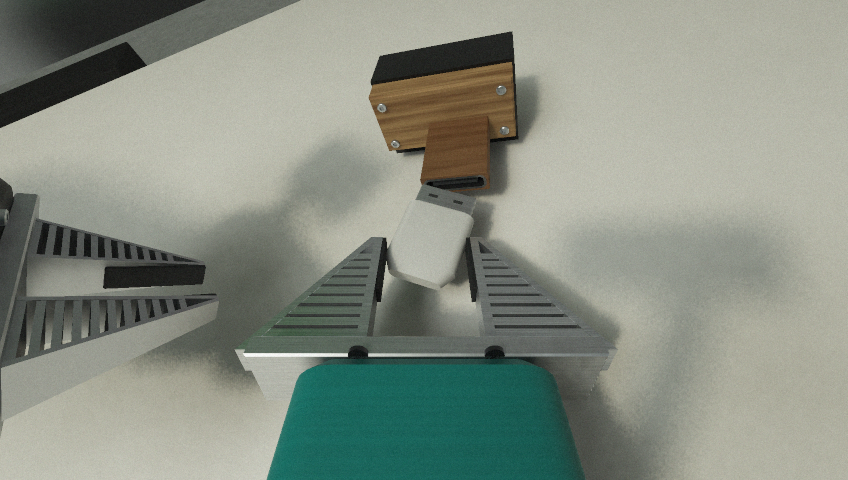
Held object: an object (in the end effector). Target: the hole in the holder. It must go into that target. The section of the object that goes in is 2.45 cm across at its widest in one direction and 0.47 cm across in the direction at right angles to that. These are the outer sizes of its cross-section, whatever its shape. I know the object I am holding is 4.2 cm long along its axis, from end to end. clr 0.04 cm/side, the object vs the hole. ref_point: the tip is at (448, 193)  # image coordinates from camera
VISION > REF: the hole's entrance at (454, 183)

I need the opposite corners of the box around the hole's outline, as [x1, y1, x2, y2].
[426, 177, 483, 190]
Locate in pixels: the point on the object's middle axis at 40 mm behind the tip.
(416, 274)
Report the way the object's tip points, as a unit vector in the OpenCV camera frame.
[0.33, -0.81, 0.49]
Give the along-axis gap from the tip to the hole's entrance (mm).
6.4 mm
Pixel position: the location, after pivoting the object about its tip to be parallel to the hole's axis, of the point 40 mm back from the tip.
(441, 274)
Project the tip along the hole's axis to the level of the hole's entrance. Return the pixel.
(449, 183)
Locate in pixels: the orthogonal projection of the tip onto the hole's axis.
(454, 194)
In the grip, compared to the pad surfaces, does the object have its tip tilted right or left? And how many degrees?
right, 20°
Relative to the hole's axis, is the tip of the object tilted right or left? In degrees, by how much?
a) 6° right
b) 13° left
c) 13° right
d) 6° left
c
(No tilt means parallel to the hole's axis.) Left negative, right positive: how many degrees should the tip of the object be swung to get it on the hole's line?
-13°
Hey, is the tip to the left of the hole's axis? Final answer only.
yes
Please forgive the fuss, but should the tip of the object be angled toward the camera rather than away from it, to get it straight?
No
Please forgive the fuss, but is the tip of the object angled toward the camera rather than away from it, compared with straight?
Yes
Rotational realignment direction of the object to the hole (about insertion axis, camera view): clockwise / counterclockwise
counterclockwise
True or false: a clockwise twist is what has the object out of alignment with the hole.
True
